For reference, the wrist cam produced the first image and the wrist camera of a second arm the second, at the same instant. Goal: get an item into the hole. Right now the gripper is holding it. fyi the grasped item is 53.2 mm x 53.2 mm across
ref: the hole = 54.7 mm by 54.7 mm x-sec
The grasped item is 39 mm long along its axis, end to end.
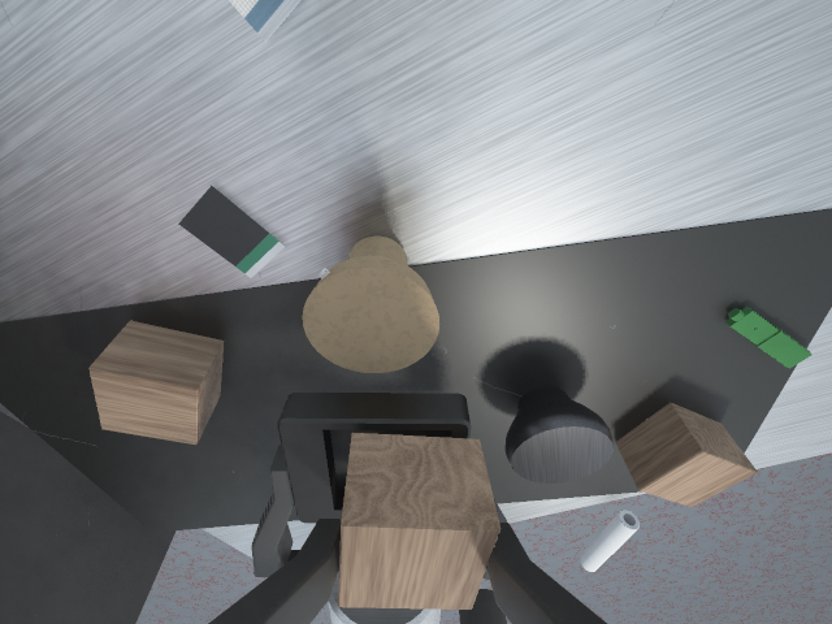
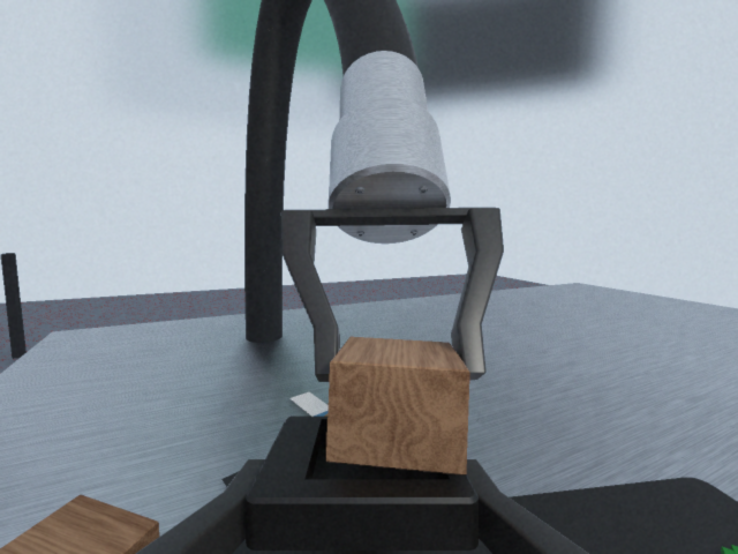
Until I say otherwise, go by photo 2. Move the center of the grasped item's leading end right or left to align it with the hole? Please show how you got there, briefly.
Leading end at (395,436), hole at (374,444)
Gap along the axis ≈ 2.7 mm
Pushed straight in, it lands at (395,442)
Its miss has a component of 20.8 px right
Scale that way ≈ 2.21 px/mm
Offset = 20.8 / 2.21 = 9.4 mm
So: left
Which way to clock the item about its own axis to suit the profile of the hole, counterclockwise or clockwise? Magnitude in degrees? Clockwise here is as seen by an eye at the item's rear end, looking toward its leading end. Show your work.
Across its leading end, its midline runs from (339,431) to (453,442)
Matched to the hole, that would run from (338,434) to (452,439)
So it's rolled about 6° clockwise
So: counterclockwise, 6°
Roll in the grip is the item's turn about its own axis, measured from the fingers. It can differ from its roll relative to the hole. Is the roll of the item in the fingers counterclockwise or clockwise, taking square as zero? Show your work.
Across its leading end, its midline runs from (339,431) to (453,442)
Square in the fingers, that would run from (338,434) to (452,439)
So it's rolled about 6° clockwise
So: clockwise
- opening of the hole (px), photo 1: (388,473)
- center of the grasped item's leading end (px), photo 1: (409,477)
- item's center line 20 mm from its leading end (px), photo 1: (411,520)
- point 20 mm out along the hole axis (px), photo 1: (386,515)
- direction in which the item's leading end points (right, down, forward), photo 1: [-0.03, -0.48, 0.88]
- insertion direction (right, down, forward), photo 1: [0.01, -0.48, 0.88]
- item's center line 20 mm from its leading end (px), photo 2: (397,392)
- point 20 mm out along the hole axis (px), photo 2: (374,399)
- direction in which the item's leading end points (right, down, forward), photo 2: [-0.04, 1.00, -0.01]
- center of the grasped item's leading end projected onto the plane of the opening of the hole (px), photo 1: (409,472)
